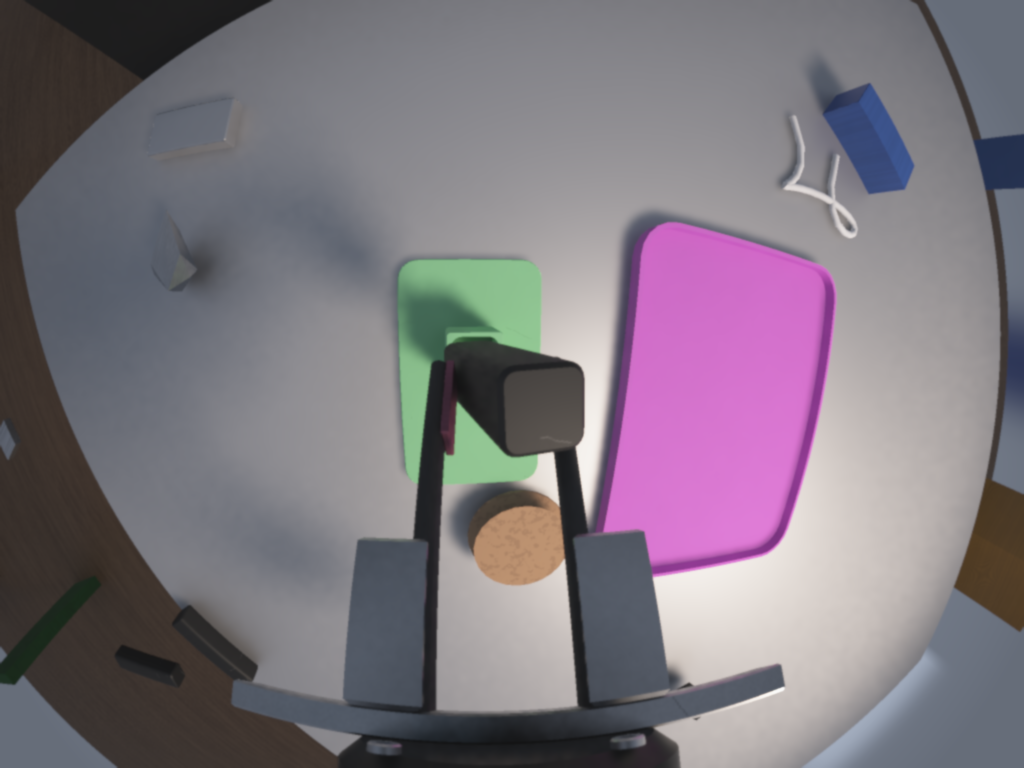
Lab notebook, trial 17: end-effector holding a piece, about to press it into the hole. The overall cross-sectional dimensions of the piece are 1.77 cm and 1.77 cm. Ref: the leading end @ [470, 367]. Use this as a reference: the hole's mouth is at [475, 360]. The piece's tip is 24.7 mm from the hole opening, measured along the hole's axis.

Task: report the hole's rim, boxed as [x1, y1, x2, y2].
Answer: [450, 336, 498, 384]
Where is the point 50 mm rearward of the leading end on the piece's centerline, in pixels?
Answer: [516, 394]
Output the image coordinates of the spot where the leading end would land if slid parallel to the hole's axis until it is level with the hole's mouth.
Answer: [466, 357]
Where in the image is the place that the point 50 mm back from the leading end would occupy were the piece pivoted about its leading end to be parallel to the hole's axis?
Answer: [484, 403]
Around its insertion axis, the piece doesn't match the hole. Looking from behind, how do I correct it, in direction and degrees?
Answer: Clockwise by 2.1°
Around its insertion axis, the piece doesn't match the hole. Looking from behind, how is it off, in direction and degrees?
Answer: Counter-clockwise by 2.1°
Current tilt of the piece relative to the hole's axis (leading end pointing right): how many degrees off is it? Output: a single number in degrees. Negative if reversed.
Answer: -8.3
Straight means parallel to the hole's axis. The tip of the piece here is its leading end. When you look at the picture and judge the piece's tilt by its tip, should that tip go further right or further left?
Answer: The tip should go further right.
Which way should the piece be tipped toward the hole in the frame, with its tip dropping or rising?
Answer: rising
